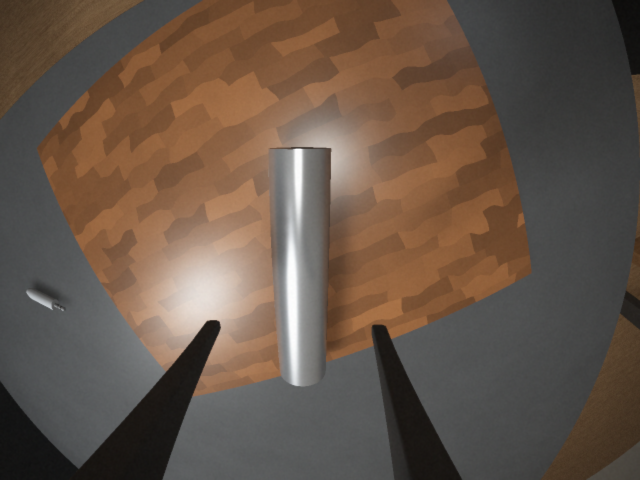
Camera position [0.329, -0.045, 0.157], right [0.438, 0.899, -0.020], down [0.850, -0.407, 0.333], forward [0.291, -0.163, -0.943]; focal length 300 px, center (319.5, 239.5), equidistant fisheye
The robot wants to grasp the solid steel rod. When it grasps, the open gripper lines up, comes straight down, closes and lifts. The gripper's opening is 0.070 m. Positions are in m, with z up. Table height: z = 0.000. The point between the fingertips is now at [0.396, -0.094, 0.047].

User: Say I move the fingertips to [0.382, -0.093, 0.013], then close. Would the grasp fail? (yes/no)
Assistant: no

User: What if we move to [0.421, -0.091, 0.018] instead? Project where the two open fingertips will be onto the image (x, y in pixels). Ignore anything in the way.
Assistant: [262, 326] and [384, 328]

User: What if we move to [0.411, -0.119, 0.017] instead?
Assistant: [216, 327] and [332, 332]

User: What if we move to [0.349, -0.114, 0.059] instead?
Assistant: [121, 269] and [276, 276]
